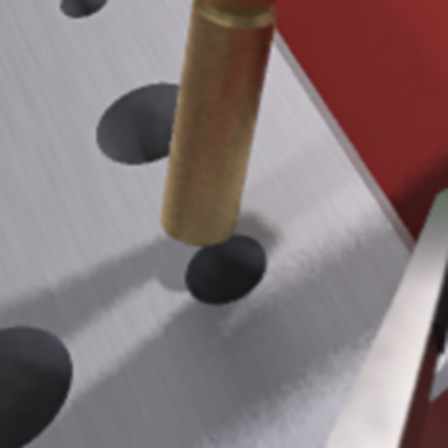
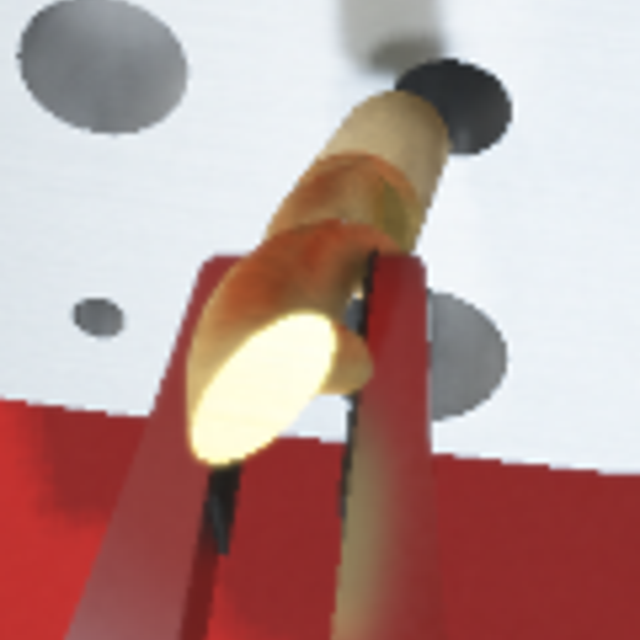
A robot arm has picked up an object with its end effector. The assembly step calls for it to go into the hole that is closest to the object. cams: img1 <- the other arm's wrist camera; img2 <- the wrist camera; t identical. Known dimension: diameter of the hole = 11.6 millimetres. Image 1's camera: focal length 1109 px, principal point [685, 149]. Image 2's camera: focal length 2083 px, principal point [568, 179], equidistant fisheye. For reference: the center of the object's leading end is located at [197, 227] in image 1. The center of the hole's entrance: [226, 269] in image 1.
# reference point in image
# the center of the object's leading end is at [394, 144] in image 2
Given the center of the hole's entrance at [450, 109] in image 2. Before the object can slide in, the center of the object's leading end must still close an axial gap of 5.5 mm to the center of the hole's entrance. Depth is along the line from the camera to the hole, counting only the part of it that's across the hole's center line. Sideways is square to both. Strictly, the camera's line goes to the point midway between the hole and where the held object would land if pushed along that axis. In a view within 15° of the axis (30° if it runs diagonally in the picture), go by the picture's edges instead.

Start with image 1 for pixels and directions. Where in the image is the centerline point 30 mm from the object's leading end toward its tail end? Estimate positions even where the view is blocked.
[228, 48]
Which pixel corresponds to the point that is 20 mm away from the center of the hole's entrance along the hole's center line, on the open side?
[172, 191]
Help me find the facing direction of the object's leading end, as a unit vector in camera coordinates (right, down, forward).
[-0.35, 0.79, 0.50]
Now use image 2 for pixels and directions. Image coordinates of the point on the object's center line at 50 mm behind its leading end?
[332, 258]
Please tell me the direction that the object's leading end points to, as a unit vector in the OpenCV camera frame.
[0.00, -0.17, 0.99]
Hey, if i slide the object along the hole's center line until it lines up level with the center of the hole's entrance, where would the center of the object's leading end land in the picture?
[399, 106]
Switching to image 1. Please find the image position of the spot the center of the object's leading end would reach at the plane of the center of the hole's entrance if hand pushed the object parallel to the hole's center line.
[211, 247]
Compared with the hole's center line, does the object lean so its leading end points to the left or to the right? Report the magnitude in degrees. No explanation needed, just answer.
Left, 30°
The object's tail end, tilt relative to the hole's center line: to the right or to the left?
Right
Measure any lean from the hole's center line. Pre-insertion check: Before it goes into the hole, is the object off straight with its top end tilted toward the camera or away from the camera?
Its top end is tilted 2° away from the camera.
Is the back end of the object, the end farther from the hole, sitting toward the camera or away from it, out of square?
Away from it
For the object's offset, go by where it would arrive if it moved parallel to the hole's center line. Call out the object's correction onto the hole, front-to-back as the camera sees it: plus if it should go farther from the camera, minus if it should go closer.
-4.7 mm
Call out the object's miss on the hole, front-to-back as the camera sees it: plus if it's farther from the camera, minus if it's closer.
+4.7 mm
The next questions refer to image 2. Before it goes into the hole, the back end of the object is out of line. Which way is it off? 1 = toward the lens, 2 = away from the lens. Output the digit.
1
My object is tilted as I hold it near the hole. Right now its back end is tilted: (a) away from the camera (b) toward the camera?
b
